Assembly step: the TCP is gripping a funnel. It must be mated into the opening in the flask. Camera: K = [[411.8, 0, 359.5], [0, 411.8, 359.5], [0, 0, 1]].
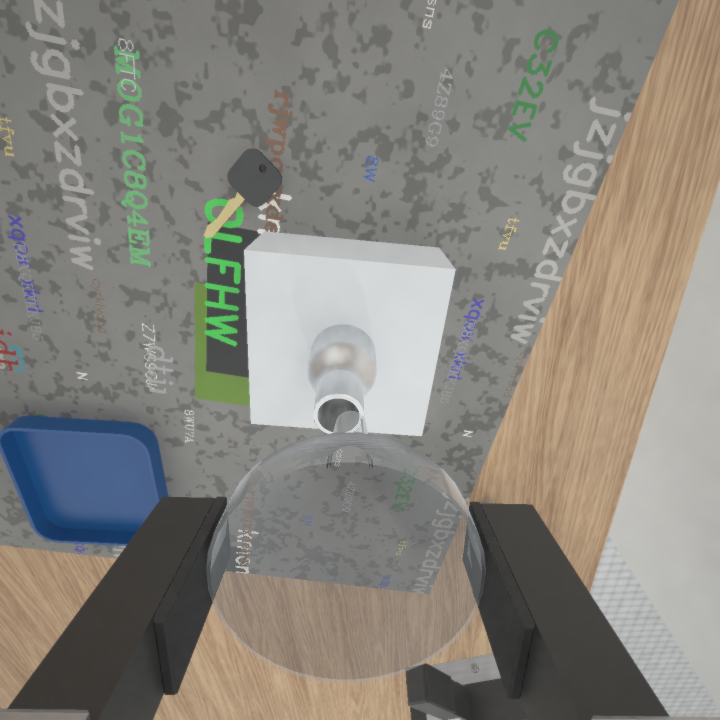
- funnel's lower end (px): (350, 424)
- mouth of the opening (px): (338, 416)
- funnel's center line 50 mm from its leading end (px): (348, 516)
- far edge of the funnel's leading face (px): (350, 438)
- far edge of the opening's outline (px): (337, 433)
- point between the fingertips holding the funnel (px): (348, 528)
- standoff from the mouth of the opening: 15.6 mm
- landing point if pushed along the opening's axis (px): (351, 401)

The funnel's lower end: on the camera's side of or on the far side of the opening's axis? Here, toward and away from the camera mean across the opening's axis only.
camera's side

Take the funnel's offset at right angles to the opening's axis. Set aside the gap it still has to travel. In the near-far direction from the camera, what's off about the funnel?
It's too near the camera.

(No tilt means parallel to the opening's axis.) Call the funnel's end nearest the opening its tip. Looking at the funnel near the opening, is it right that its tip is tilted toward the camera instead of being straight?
No
